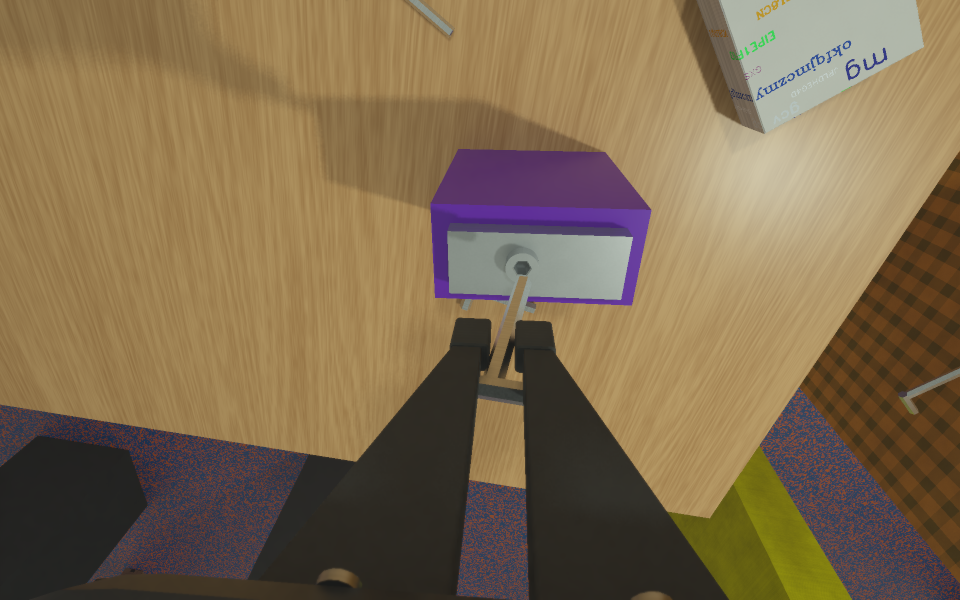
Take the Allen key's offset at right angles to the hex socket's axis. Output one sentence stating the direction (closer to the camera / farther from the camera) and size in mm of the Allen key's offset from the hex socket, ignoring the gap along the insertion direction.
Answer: The Allen key is 5 mm closer to the camera.
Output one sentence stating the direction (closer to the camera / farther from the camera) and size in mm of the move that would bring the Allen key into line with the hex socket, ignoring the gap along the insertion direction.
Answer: Move it 5 mm farther from the camera.
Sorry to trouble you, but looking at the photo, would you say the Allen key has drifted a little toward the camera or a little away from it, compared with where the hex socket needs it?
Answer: toward
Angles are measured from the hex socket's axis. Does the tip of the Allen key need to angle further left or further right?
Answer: Further left
